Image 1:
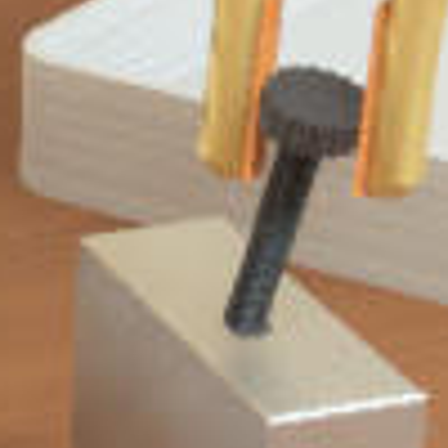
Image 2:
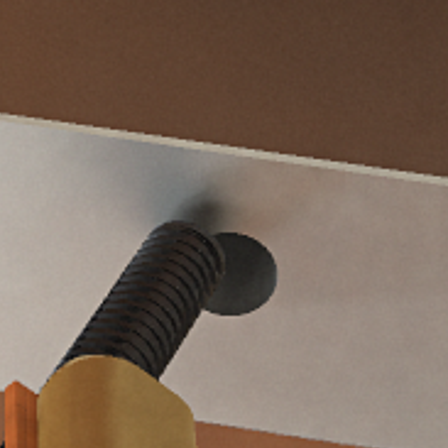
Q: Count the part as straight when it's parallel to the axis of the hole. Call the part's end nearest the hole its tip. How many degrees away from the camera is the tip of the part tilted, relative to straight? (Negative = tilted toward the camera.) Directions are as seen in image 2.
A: -5°
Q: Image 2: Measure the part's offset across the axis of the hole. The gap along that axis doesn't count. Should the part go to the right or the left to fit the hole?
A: It should go to the right.
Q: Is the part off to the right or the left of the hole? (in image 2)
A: It's off to the left.
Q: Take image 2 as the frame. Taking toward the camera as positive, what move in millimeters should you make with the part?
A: -2.1 mm
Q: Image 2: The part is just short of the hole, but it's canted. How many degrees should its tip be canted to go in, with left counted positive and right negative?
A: +16°
